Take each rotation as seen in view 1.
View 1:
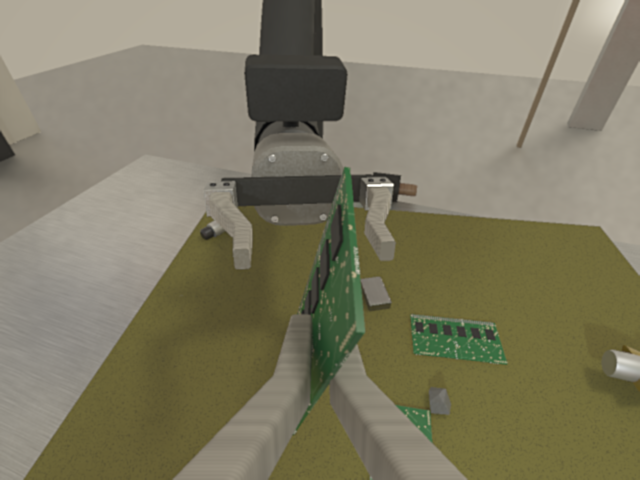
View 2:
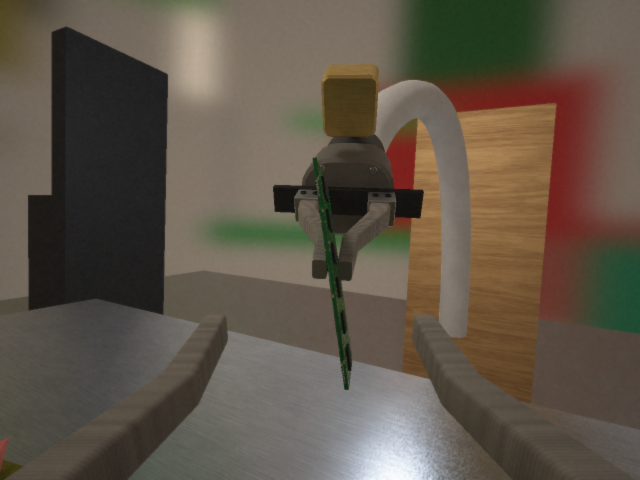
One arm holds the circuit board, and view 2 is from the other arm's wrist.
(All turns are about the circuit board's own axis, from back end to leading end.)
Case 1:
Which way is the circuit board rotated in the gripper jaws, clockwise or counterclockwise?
clockwise

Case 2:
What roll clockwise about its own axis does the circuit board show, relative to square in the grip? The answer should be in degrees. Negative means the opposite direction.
11.7
